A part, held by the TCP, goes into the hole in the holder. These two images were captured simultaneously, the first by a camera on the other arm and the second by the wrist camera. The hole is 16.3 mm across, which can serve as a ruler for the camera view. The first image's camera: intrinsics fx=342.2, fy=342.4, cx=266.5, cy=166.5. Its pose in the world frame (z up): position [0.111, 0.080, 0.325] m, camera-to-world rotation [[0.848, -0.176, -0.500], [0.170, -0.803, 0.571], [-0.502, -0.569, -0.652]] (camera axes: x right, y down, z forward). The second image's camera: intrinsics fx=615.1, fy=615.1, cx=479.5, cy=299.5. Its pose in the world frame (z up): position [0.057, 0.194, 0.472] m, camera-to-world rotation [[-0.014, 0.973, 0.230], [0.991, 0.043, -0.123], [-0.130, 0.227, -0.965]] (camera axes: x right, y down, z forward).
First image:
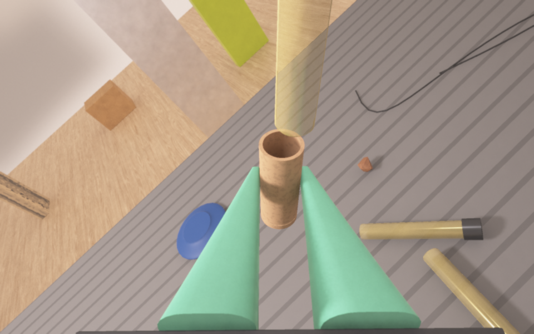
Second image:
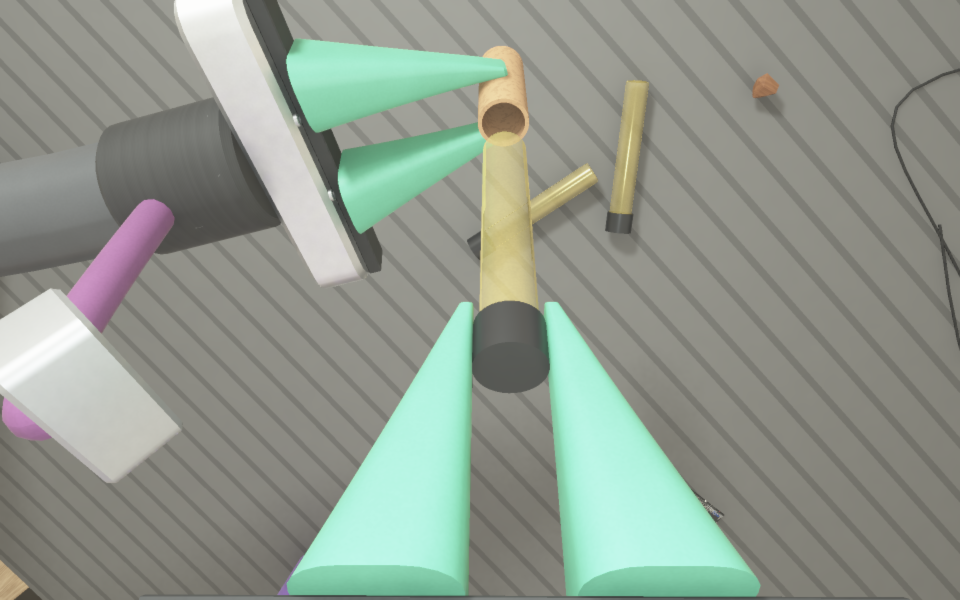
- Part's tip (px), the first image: (294, 124)
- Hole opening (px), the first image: (281, 144)
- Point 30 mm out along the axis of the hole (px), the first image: (284, 84)
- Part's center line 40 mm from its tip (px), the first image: (302, 26)
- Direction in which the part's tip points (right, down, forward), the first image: [0.00, 0.66, 0.75]
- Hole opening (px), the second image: (503, 123)
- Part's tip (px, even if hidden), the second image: (504, 149)
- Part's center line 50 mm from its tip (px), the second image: (506, 231)
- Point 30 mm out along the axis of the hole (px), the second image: (505, 164)
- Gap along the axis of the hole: 11.6 mm
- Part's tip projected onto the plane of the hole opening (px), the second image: (503, 134)
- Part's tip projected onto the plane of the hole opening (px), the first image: (292, 145)
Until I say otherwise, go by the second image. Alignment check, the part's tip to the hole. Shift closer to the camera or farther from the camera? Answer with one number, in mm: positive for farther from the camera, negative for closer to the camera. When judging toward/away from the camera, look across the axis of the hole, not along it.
-4.8
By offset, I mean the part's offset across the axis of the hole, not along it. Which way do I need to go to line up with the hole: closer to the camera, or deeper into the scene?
Closer to the camera.
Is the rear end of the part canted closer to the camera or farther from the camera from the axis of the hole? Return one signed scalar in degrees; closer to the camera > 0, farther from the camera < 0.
0
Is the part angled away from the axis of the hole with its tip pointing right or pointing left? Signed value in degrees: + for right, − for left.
0
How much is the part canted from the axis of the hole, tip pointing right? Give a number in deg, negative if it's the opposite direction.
0
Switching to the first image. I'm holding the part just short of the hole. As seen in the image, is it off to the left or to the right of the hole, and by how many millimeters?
To the right, 4.8 mm
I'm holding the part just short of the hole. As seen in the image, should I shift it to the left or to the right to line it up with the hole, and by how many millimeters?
To the left, 4.8 mm
